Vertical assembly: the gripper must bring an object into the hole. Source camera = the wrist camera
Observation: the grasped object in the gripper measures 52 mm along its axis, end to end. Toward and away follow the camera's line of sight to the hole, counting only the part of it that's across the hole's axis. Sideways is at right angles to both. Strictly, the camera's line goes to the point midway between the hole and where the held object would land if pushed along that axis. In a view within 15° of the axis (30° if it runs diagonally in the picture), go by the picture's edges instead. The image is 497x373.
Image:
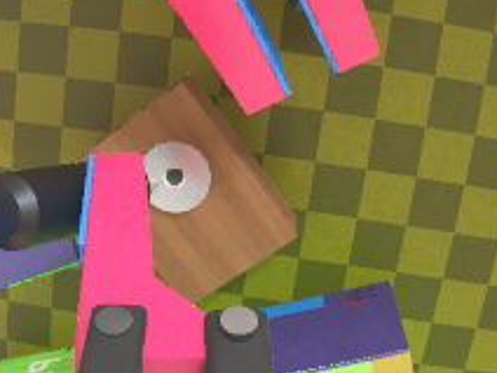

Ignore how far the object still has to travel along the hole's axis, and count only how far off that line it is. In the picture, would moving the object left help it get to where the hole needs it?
No
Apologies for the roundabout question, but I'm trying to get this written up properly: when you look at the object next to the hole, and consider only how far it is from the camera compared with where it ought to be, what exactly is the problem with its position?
It's too far from the camera
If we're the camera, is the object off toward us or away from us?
away from us
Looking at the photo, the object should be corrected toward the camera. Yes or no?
Yes
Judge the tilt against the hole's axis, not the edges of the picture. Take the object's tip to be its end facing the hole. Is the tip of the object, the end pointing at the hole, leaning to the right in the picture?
Yes
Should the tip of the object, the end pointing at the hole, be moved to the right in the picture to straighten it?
No
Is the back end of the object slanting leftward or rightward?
It slants leftward.
